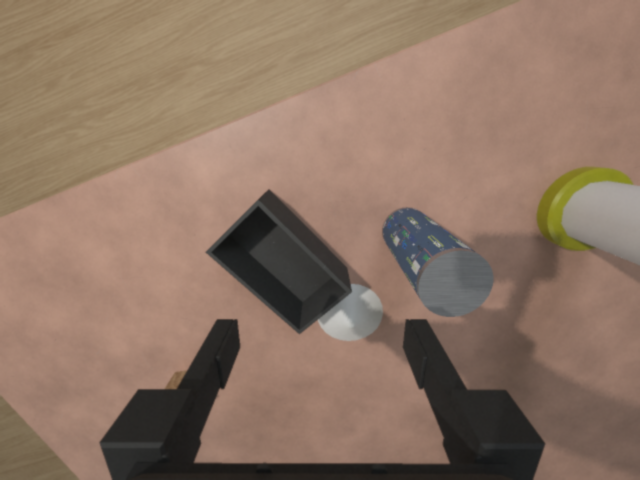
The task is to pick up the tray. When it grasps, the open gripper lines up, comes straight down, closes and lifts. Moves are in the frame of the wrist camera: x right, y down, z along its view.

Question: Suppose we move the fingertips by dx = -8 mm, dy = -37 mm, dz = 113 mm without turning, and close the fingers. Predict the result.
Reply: The fingers miss it, and close on air.
